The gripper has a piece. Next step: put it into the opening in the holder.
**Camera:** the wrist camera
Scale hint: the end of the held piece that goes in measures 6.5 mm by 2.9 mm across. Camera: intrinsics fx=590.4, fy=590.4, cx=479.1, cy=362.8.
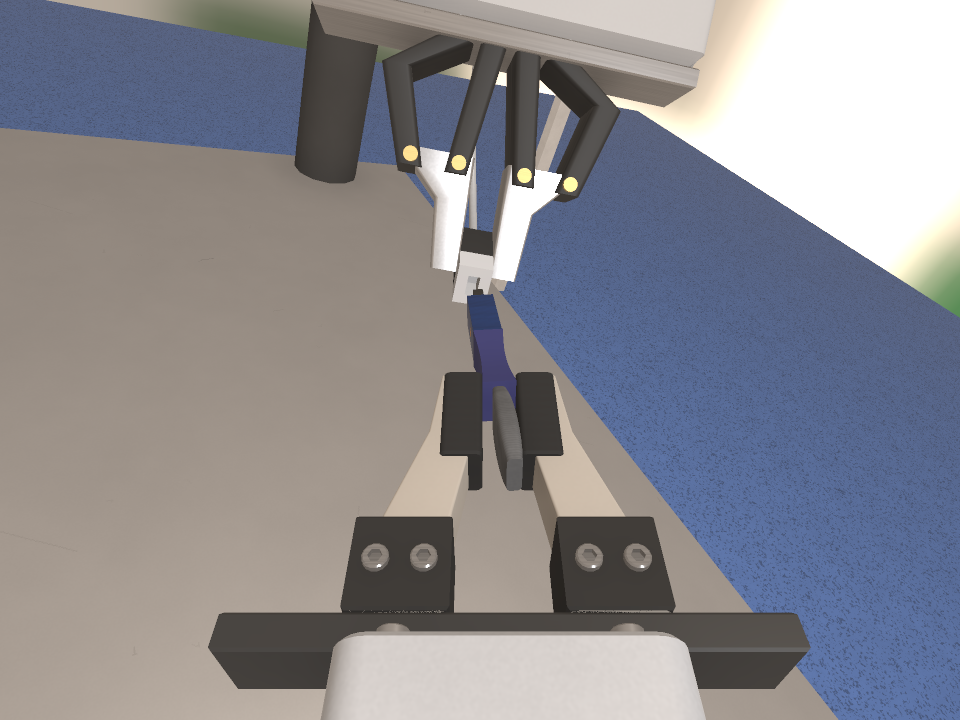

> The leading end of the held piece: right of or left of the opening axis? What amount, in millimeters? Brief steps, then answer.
Tip at (477, 298), opening at (472, 286)
Gap along the axis ≈ 11.8 mm
Pushed straight in, it lands at (477, 276)
Its miss has a component of 5.4 px right
Scale that way ≈ 3.13 px/mm
Offset = 5.4 / 3.13 = 1.7 mm
=> 1.7 mm right
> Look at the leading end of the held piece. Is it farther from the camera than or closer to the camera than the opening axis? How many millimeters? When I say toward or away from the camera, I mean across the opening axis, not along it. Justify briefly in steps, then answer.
Tip at (477, 298), opening at (472, 286)
Gap along the axis ≈ 11.8 mm
Pushed straight in, it lands at (477, 276)
Its miss has a component of 9.8 px closer to the camera
Scale that way ≈ 2.61 px/mm
Offset = 9.8 / 2.61 = 3.8 mm
=> 3.8 mm closer
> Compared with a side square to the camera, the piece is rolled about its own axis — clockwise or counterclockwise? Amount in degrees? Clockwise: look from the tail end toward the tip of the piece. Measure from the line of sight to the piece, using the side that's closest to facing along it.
10° clockwise
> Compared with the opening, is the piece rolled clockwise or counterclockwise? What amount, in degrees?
11° counterclockwise
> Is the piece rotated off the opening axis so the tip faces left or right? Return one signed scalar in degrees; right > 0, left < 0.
-5
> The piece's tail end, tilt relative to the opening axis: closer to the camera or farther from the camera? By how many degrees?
10° closer
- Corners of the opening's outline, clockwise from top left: (468, 275), (480, 277), (475, 296), (464, 294)
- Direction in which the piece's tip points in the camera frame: [-0.10, -0.54, 0.84]
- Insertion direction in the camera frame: [0.00, -0.67, 0.74]
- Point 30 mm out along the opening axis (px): (471, 347)
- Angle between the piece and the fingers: 11°
